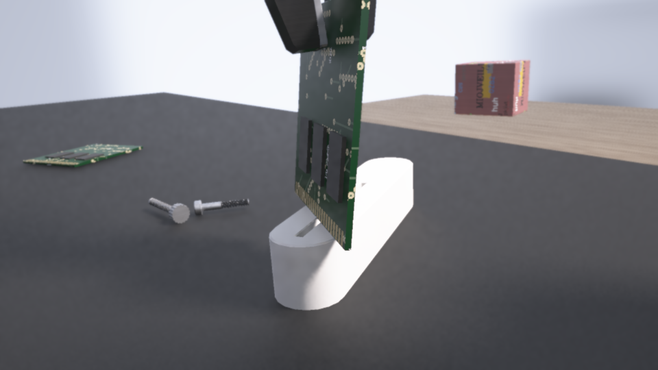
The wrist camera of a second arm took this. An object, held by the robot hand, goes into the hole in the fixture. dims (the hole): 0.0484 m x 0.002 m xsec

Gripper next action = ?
Swing the object's tail end 7° to the left, pivoting on its bottom. Turn it 40° clockwise, as seen from its tail end. Move the object 5.3 mm to the right and 9.9 mm further from the camera. Then slide it straight in.
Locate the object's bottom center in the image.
(318, 216)
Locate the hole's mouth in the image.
(336, 205)
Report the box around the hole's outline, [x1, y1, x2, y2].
[295, 182, 366, 236]
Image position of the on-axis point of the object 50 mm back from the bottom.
(328, 18)
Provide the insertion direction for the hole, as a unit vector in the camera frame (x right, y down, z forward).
[0.06, 0.96, 0.28]
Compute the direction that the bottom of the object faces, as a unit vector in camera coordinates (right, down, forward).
[-0.06, 0.97, 0.26]
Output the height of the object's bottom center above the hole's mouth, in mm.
0.3 mm
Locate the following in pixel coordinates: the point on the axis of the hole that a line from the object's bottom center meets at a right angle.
(336, 203)
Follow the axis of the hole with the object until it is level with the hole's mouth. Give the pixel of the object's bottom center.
(318, 217)
